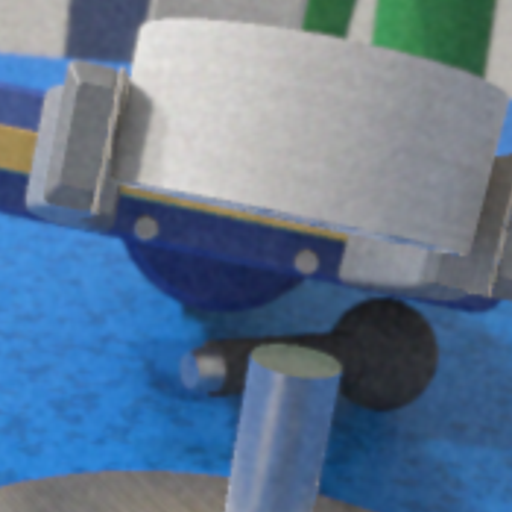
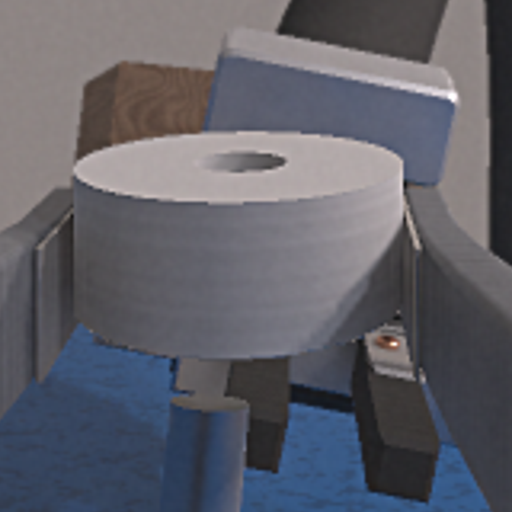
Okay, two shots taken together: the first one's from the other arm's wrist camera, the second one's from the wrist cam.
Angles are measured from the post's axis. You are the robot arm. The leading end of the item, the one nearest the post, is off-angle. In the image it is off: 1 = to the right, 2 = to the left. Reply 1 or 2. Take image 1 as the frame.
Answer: 2
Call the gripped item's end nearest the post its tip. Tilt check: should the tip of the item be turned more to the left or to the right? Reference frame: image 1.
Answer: right
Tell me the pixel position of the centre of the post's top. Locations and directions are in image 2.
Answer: [210, 402]
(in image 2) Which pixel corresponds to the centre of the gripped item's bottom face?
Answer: [240, 296]
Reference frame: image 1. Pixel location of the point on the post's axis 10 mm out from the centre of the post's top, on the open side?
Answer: [312, 272]
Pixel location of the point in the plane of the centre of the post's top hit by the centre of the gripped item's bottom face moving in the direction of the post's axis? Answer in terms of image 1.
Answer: [266, 335]
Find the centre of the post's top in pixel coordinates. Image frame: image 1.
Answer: [296, 360]
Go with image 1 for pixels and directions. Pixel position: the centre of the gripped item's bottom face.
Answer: [286, 218]
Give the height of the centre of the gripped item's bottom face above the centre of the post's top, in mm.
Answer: 14 mm
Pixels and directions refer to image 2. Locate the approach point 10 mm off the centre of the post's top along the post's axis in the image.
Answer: [217, 318]
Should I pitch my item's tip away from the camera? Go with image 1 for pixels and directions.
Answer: Yes.
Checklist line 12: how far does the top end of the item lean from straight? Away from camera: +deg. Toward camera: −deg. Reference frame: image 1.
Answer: 13°
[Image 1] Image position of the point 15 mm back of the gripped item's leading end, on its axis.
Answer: [318, 80]
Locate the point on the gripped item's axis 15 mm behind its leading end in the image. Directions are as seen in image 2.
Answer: [240, 172]
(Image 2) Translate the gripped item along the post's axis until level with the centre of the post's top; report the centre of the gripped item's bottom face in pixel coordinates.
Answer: [229, 416]
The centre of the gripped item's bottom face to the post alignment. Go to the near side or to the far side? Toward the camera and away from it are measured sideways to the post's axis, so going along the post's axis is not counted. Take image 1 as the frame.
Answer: near side
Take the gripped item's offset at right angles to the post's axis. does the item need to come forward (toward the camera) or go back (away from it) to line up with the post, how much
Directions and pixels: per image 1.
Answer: forward, 7 mm
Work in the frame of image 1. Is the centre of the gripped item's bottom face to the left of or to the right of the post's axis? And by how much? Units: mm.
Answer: left, 4 mm
